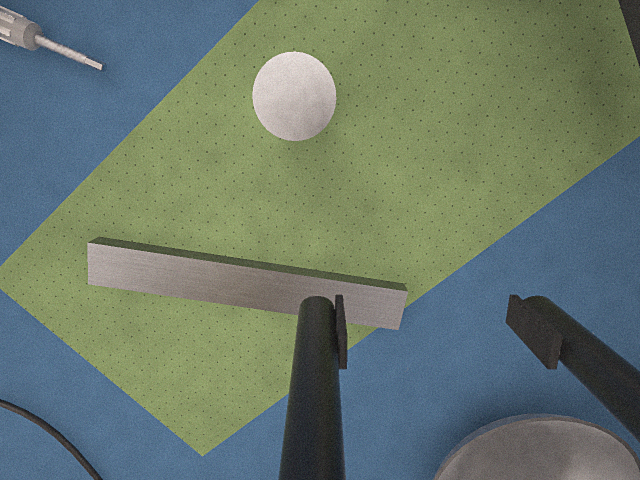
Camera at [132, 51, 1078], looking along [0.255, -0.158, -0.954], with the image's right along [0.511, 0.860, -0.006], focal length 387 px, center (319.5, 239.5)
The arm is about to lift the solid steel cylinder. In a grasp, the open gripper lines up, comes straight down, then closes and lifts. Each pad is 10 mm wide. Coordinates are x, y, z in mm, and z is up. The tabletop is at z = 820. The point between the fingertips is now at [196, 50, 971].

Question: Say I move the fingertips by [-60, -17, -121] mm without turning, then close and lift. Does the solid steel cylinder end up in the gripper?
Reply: No.
